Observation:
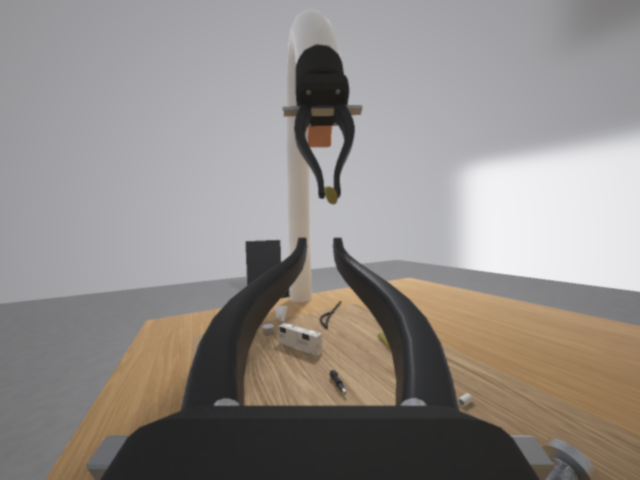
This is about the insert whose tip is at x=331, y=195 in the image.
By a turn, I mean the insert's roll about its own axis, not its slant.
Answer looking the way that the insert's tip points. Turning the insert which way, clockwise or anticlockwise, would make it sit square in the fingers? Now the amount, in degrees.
Anticlockwise, 20°
